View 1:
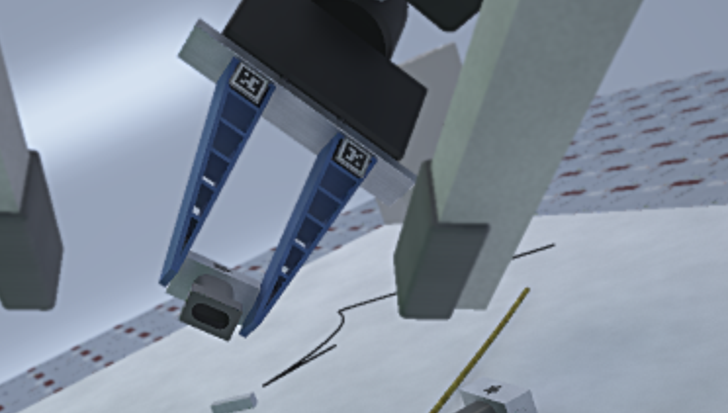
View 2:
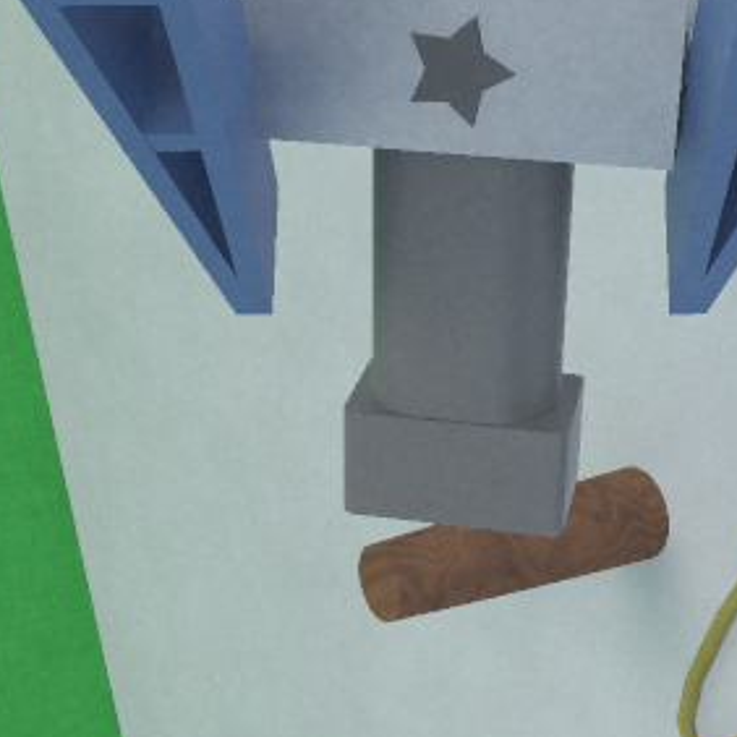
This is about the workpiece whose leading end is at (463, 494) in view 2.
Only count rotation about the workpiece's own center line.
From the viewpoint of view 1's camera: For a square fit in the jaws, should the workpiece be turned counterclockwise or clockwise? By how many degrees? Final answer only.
clockwise, 10 deg
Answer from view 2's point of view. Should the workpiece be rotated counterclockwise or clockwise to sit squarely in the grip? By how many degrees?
counterclockwise, 10 deg
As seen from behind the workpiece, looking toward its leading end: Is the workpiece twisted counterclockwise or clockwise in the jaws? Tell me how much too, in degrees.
clockwise, 10 deg
